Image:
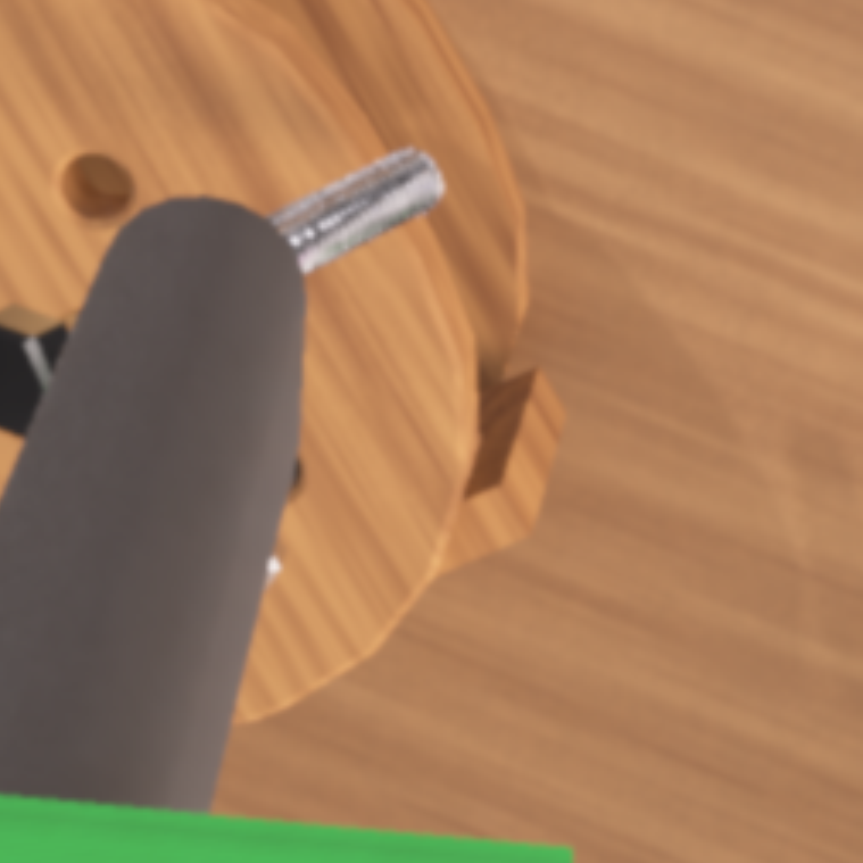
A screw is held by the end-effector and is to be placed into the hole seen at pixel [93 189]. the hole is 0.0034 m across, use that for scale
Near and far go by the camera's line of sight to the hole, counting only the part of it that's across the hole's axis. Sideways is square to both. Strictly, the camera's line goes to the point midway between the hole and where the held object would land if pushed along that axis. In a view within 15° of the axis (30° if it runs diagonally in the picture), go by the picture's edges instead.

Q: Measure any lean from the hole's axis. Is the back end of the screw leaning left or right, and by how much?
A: Left, 23°

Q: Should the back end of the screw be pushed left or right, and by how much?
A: Right, 23°

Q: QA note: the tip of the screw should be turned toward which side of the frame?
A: Left

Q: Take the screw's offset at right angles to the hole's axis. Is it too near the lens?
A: Yes

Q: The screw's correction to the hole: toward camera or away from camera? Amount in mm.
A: Away from camera, 9.9 mm.

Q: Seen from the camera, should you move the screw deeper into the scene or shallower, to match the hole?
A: Deeper

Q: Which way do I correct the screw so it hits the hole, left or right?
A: left

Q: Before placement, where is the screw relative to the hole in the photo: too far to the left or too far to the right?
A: It's too far to the right.
